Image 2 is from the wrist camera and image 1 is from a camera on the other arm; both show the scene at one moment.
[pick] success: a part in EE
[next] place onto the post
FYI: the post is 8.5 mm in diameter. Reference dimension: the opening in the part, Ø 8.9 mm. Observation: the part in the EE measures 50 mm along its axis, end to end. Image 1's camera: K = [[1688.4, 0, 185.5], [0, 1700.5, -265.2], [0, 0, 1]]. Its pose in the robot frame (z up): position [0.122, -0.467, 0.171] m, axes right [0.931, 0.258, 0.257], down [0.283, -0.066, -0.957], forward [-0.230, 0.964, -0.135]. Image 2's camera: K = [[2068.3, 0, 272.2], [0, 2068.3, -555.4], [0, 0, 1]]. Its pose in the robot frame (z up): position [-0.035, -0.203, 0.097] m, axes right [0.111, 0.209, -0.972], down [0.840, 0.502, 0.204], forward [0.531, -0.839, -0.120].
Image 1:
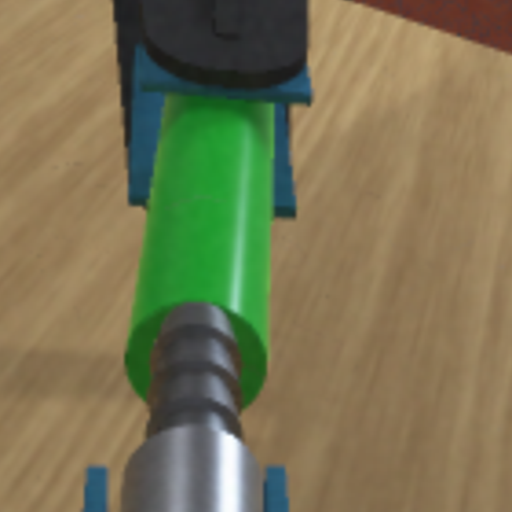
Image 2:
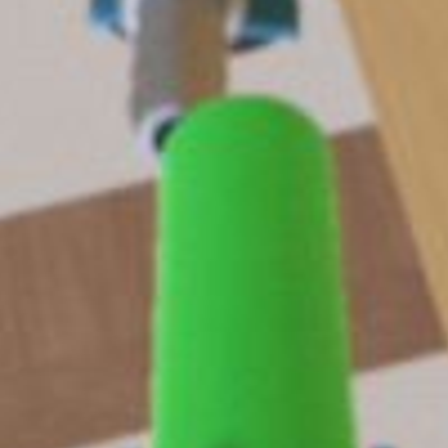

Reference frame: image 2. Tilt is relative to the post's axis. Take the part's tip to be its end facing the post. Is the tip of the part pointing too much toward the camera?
Yes
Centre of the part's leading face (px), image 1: [195, 364]
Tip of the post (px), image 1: [196, 332]
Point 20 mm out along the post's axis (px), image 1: [199, 213]
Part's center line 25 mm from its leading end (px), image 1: [208, 221]
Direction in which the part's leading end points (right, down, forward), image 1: [-0.06, 0.27, -0.96]
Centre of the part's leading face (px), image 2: [246, 163]
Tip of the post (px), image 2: [177, 140]
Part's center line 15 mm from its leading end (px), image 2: [249, 294]
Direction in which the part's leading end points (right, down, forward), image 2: [-0.03, -0.31, 0.95]
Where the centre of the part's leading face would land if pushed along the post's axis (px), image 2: [245, 143]
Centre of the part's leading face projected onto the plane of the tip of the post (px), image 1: [195, 383]
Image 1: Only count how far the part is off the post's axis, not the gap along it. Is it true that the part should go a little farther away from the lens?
No
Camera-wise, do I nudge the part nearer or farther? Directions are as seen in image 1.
nearer
